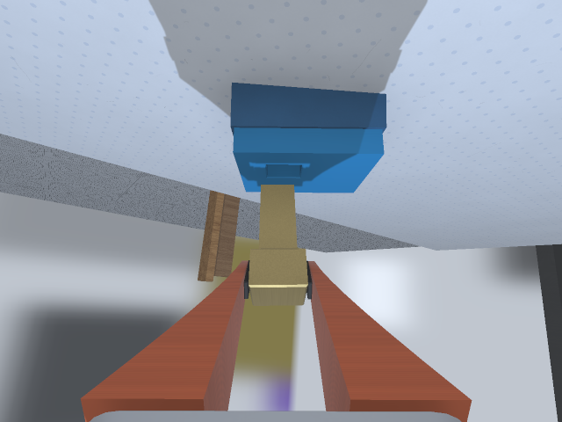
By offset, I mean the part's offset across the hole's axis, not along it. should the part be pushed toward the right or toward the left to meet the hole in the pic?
toward the right

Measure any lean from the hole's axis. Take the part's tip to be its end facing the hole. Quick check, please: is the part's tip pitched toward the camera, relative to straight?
No

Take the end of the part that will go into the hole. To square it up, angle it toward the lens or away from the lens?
Toward the lens

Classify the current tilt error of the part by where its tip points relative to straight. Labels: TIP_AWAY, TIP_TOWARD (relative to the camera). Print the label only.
TIP_AWAY
